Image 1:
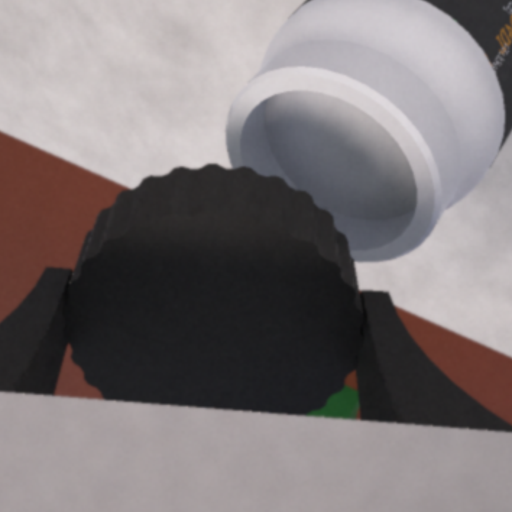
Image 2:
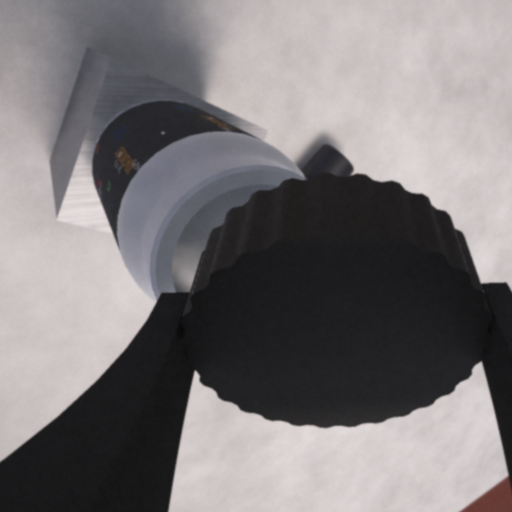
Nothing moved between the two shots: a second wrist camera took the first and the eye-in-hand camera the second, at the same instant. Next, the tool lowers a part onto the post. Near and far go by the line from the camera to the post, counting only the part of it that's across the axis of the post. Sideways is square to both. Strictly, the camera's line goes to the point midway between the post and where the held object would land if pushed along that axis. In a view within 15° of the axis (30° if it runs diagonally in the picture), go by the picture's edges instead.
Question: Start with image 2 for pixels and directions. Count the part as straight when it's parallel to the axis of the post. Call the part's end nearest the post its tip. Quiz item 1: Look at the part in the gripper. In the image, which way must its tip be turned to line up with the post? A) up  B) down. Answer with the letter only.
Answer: B

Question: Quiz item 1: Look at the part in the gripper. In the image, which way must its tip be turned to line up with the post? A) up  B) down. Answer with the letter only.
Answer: B

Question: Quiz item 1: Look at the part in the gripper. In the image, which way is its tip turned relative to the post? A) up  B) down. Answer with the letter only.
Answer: A

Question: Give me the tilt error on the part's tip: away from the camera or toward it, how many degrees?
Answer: Away from the camera, 4°

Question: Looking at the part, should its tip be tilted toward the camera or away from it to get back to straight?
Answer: toward

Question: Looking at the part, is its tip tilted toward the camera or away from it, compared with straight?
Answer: away

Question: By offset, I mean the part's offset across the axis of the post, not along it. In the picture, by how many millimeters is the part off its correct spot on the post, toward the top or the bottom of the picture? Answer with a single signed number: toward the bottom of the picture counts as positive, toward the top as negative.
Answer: -9 mm

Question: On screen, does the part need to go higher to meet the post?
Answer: No

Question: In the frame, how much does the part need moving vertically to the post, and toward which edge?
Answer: 9 mm, toward the bottom edge
